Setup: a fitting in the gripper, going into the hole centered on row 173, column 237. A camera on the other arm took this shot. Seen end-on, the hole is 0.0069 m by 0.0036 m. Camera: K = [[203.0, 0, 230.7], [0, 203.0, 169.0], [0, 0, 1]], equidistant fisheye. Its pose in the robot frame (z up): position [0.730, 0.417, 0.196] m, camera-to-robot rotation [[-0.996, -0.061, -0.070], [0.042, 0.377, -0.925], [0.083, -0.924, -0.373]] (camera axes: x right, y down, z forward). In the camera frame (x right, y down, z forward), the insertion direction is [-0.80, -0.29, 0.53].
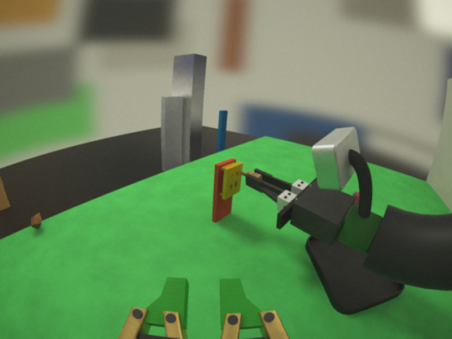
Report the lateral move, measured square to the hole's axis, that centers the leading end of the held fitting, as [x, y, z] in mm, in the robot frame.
[4.6, 5.6, 0.3]
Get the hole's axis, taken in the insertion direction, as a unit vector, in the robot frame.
[0.77, -0.63, 0.00]
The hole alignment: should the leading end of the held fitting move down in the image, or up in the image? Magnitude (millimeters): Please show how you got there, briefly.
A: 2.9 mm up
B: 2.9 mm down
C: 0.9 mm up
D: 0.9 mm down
Tip at (240, 172), hole at (237, 173)
Gap along the axis ≈ 1.0 mm
Pushed straight in, it lands at (239, 172)
Its miss has a component of 2.0 px up in the image
Scale that way ≈ 0.69 px/mm
Offset = 2.0 / 0.69 = 2.9 mm
Answer: B
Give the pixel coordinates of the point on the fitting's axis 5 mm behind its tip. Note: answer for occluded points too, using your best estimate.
(243, 173)
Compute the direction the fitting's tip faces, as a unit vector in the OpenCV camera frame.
[-0.80, -0.29, 0.53]
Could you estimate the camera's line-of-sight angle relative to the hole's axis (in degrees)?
60°
